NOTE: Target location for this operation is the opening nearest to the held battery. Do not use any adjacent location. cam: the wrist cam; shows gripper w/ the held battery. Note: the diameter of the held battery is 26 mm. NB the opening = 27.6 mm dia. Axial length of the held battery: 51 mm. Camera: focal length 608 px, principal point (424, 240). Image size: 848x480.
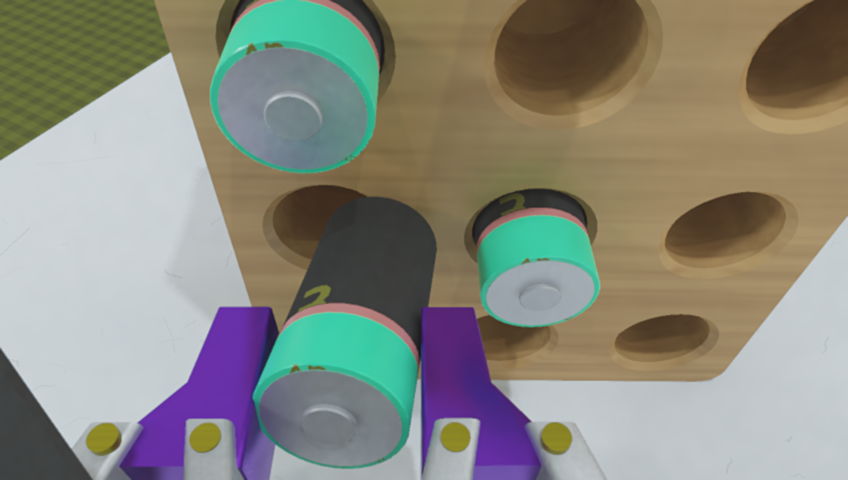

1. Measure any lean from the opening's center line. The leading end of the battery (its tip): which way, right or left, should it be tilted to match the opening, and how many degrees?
Left, 8°
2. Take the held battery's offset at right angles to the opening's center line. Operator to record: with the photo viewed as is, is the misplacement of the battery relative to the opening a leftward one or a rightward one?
Rightward
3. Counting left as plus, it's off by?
-11.8 mm
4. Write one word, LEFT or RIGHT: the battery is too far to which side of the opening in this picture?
RIGHT
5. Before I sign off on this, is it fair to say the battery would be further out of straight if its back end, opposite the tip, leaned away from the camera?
No
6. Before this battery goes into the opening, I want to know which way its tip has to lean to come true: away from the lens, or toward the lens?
Toward the lens
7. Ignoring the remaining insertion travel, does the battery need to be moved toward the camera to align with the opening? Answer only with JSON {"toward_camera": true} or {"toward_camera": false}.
{"toward_camera": false}
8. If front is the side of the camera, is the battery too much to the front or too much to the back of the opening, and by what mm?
Too much to the front, 3.3 mm.
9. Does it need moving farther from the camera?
Yes.
